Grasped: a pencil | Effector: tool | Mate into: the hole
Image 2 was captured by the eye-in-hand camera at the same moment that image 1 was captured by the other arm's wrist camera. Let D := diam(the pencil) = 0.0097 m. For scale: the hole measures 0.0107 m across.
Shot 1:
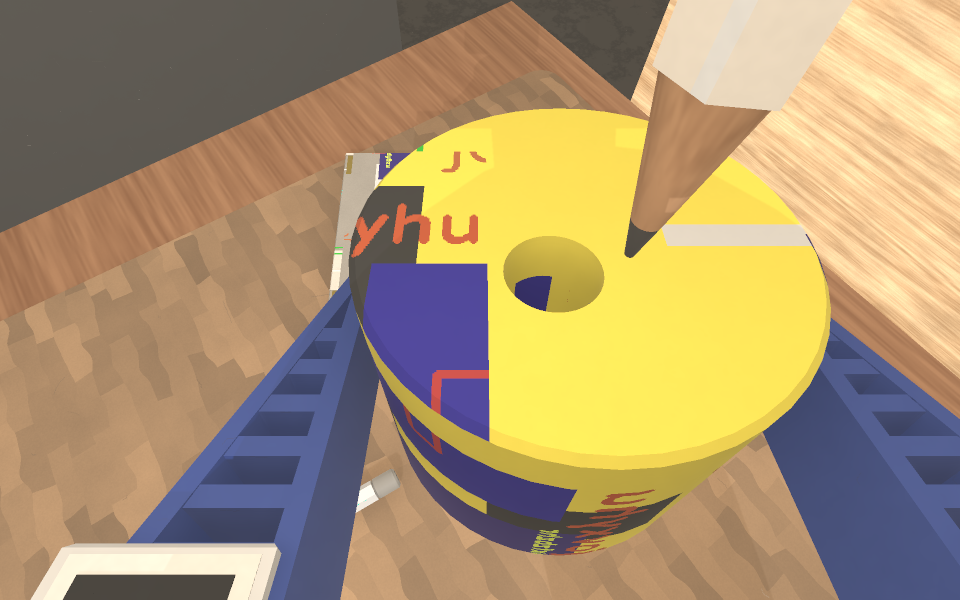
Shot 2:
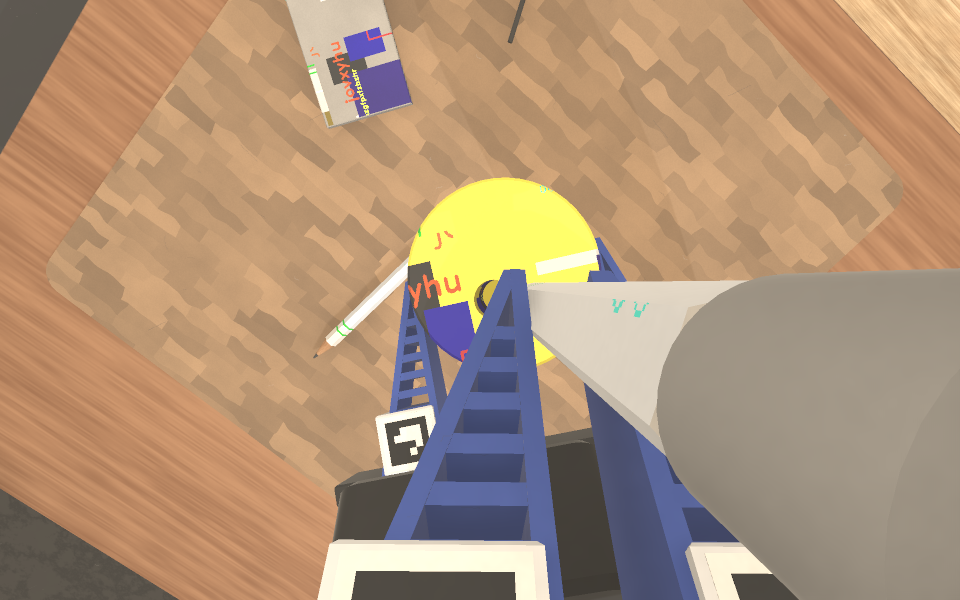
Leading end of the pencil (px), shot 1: (629, 254)
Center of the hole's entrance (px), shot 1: (553, 271)
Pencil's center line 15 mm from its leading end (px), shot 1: (700, 115)
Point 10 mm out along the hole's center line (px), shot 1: (566, 199)
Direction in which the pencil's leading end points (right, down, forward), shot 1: [-0.10, 0.59, 0.80]
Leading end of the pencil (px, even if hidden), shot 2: (518, 300)
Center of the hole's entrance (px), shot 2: (493, 299)
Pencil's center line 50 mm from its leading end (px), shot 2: (548, 311)
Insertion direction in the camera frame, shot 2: [0.08, -0.04, 1.00]
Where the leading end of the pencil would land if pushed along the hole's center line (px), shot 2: (519, 299)
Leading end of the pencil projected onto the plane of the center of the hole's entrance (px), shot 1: (618, 283)

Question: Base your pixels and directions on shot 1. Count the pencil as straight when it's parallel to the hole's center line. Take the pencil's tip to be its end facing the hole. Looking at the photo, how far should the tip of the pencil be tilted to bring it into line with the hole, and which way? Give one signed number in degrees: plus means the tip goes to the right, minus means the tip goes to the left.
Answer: 5°
